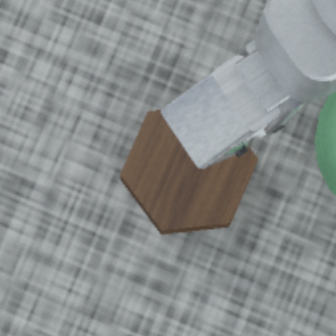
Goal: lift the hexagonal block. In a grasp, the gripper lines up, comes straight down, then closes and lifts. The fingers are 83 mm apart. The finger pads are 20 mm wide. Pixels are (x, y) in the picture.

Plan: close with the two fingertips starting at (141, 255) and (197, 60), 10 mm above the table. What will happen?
It's held firmly, and lifts cleanly.
